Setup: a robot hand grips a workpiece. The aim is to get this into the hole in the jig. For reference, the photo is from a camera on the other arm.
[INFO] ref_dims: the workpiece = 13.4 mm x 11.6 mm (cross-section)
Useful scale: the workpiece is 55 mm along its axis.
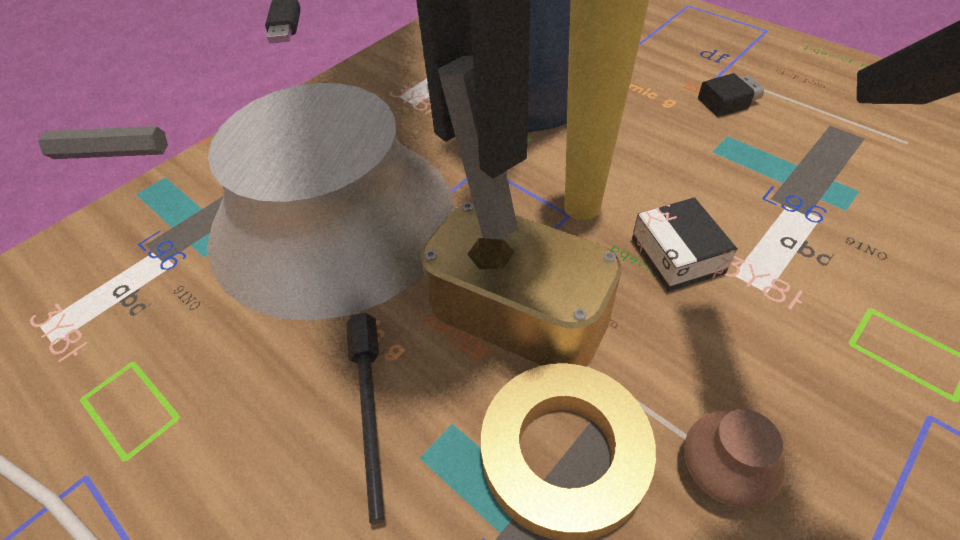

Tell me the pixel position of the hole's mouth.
(490, 253)
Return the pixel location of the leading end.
(498, 228)
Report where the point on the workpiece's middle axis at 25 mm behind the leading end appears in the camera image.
(483, 162)
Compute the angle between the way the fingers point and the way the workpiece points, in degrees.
13
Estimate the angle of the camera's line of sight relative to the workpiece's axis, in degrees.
53
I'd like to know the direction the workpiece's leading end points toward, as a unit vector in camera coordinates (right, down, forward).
[0.21, 0.73, 0.65]
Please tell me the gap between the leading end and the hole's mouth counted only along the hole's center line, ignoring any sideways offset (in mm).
6.6
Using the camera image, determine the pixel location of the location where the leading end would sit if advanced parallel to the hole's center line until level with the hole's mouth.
(499, 241)
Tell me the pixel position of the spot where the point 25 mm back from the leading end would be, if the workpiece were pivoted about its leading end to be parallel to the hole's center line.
(497, 169)
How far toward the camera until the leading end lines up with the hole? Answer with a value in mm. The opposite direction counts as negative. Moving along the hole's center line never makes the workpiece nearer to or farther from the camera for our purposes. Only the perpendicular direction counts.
4.8
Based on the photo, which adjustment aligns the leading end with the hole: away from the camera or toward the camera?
toward
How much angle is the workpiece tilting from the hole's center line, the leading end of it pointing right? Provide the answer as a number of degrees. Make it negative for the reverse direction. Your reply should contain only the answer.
9
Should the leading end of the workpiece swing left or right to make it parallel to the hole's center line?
left
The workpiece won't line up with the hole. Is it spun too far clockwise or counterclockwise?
It's spun 22° too far clockwise.
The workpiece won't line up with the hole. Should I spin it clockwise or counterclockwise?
Spin it 22° counterclockwise.
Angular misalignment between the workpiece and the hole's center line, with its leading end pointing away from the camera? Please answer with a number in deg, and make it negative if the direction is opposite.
-10
